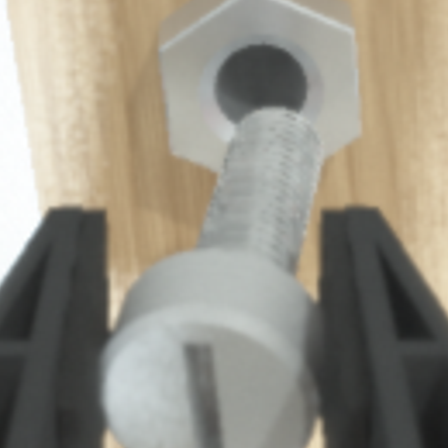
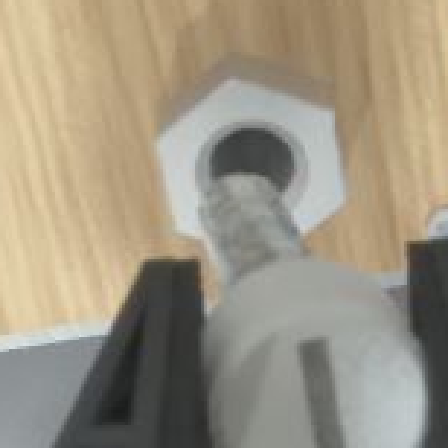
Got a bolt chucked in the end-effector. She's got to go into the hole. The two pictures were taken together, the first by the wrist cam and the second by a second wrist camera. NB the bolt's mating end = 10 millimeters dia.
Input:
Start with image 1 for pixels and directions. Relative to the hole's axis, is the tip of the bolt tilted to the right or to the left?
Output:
Right
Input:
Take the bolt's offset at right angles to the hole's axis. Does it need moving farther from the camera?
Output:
No.
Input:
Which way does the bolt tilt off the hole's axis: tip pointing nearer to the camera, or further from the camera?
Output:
Nearer
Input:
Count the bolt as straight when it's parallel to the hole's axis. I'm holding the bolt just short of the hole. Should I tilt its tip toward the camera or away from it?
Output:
Away from the camera.
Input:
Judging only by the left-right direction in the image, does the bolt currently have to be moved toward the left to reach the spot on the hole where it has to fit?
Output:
Yes
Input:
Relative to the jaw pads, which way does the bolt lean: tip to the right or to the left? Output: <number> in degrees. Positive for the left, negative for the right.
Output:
-9
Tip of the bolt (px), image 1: (277, 148)
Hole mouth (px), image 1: (261, 94)
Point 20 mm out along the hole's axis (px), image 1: (265, 167)
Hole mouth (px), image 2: (252, 173)
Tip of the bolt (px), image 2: (239, 213)
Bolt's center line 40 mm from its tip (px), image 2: (311, 379)
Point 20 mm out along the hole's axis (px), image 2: (253, 255)
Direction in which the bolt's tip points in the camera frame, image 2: [-0.15, -0.24, 0.96]
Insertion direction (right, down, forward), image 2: [0.00, -0.35, 0.94]
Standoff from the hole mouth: 12.4 mm
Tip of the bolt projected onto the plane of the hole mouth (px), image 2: (239, 165)
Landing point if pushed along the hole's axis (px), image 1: (273, 104)
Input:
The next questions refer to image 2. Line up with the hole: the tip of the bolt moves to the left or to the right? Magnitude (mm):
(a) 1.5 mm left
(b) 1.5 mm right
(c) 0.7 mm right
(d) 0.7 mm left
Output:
b
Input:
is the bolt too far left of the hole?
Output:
yes
